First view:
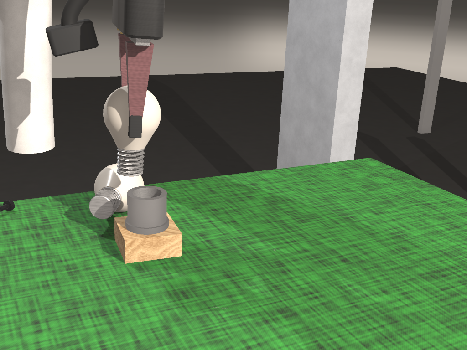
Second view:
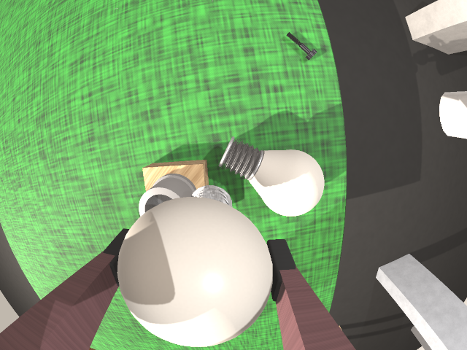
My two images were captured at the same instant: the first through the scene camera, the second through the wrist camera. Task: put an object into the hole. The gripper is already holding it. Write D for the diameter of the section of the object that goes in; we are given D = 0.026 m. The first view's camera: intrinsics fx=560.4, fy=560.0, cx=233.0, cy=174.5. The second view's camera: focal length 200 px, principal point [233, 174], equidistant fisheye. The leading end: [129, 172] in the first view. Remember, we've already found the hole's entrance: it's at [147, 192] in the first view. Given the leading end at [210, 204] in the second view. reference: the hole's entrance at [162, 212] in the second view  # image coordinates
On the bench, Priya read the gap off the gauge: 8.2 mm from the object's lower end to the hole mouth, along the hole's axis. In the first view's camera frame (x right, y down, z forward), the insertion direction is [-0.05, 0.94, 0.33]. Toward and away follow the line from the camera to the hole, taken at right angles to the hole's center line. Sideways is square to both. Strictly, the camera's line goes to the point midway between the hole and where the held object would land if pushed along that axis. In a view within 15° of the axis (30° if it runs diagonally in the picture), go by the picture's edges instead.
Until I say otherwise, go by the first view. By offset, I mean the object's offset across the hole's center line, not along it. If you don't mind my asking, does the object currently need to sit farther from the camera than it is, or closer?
closer

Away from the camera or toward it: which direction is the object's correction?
Toward the camera.

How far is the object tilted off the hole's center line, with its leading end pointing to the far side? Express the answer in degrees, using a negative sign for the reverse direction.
-1

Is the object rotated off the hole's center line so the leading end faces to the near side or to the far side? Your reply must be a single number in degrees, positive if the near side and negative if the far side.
+1

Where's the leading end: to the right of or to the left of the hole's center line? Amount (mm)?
15.7 mm left

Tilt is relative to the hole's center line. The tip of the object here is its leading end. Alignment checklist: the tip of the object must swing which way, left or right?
right

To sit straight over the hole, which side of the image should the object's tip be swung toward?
Right
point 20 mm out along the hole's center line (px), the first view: [147, 172]
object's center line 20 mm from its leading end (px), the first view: [130, 152]
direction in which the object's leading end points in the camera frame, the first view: [-0.09, 0.95, 0.31]
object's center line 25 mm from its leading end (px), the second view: [205, 225]
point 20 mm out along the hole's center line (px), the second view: [151, 225]
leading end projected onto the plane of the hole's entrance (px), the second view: [212, 199]
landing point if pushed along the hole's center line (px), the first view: [130, 180]
